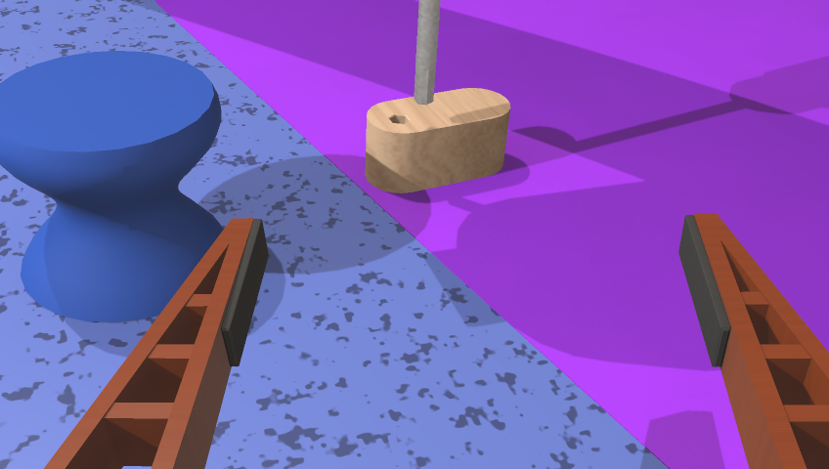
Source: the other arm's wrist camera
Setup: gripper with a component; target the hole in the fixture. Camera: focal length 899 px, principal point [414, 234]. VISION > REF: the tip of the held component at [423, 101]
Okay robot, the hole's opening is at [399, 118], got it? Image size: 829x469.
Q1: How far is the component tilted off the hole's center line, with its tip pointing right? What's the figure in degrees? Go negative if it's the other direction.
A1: 0
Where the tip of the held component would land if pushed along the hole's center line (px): [421, 127]
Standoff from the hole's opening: 7.8 mm
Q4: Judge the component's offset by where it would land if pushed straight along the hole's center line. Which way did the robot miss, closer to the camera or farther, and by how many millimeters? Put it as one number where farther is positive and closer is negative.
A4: -4.2 mm
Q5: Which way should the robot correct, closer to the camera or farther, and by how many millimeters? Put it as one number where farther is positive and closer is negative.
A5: +4.2 mm
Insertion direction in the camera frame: [-0.05, 0.81, 0.58]
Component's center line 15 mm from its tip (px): [426, 46]
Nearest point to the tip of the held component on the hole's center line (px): [400, 92]
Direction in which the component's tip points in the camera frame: [-0.05, 0.82, 0.57]
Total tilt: 1 degree
